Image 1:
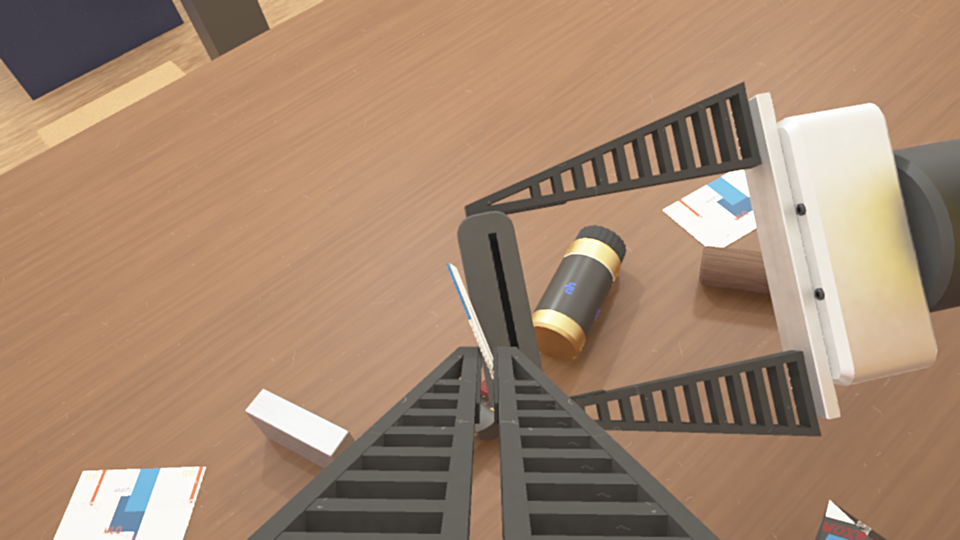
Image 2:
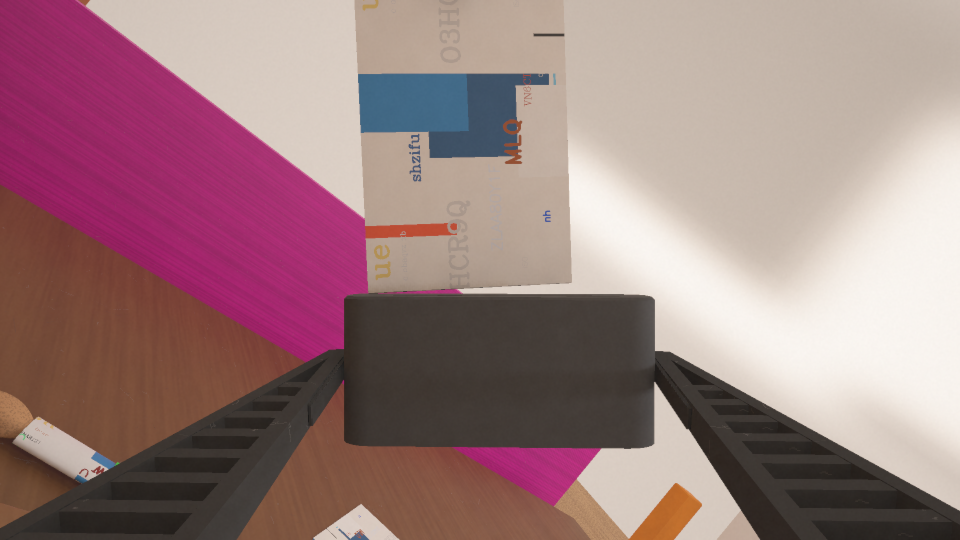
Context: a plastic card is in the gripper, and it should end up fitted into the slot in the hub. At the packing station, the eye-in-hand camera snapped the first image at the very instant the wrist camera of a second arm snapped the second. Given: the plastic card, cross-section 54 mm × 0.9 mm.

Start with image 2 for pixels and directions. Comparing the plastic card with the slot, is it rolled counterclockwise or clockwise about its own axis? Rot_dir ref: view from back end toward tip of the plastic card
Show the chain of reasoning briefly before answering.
Across its tip, its midline runs from [373, 293] to [566, 283]
Matched to the slot, that would run from [375, 291] to [570, 284]
So it's rolled about 11° counterclockwise
Final answer: counterclockwise
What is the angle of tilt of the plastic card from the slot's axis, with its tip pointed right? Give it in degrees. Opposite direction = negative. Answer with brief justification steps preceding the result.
Tip at [472, 288]
50 mm back along its center line: [464, 95]
If it were straight, that would be at [472, 97]
The difference has a component of 7.7 px left
At about 3.84 px/mm, that's 7.7 / 3.84 = 2.0 mm
Its back end leans asin(2.0 / 50) = 2° that way, so its tip points right
Final answer: +2
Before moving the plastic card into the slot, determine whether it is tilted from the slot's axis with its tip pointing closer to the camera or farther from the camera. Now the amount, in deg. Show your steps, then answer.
Tip at [472, 288]
50 mm back along its center line: [464, 95]
If it were straight, that would be at [472, 97]
The difference has a component of 2.6 px closer to the camera
At about 0.93 px/mm, that's 2.6 / 0.93 = 2.8 mm
Its back end leans asin(2.8 / 50) = 3° that way, so its tip points farther from the camera
Final answer: 3° farther
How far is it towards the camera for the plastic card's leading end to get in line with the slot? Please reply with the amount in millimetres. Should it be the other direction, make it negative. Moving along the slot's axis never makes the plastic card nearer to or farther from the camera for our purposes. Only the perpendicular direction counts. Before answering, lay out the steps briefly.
Tip at [472, 288], slot at [506, 295]
Gap along the axis ≈ 1.5 mm
Pushed straight in, it lands at [472, 293]
Its miss has a component of 1.7 px farther from the camera
Scale that way ≈ 0.16 px/mm
Offset = 1.7 / 0.16 = 10.6 mm
Final answer: +10.6
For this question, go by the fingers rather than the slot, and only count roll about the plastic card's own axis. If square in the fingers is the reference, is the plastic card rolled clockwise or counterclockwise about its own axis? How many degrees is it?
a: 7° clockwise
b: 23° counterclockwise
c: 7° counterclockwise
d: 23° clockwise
b
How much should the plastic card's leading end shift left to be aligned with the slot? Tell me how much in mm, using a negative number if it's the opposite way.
-8.6
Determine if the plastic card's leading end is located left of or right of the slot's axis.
left
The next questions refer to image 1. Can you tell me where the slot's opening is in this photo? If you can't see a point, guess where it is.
[506, 307]
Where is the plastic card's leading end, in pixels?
[482, 336]
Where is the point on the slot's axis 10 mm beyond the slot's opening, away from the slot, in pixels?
[506, 307]
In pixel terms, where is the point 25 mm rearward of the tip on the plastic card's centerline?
[484, 342]
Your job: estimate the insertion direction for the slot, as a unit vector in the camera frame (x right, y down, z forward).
[0.05, 0.04, 1.00]
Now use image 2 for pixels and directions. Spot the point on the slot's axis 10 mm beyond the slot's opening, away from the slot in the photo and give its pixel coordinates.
[506, 255]
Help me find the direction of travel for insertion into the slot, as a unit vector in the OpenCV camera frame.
[0.00, 1.00, 0.01]
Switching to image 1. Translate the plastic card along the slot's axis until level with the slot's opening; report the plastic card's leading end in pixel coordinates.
[483, 336]
